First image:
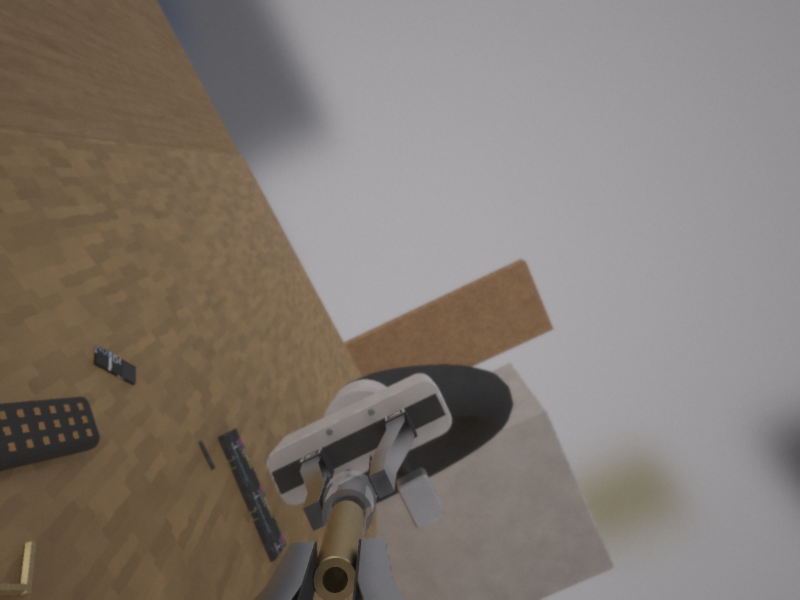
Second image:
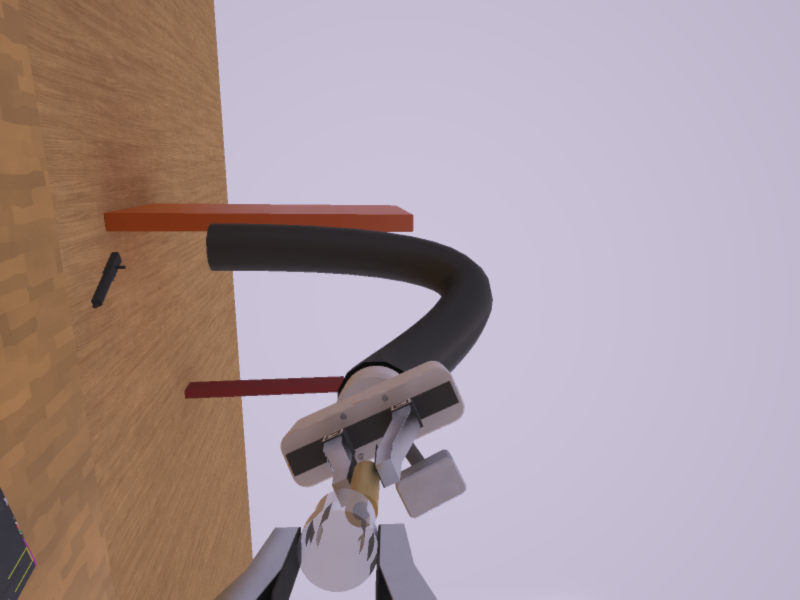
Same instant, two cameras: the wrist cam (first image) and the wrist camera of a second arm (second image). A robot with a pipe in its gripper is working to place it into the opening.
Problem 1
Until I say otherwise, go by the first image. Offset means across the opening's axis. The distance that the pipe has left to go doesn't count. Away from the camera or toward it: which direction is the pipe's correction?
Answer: Away from the camera.
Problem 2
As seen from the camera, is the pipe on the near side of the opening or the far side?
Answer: near
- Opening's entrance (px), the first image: (347, 514)
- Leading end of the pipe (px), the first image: (346, 518)
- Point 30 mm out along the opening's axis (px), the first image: (342, 543)
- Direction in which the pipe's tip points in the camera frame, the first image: [-0.04, 0.05, 1.00]
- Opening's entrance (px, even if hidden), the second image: (344, 520)
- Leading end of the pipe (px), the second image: (361, 510)
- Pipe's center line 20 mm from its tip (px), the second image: (363, 493)
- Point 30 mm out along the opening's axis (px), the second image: (350, 491)
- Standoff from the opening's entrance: 26.2 mm
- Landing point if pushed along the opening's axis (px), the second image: (357, 538)
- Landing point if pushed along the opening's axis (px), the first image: (350, 496)
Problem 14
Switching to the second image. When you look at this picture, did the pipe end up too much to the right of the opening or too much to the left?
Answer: right
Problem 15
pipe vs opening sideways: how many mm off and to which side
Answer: 6.2 mm, right
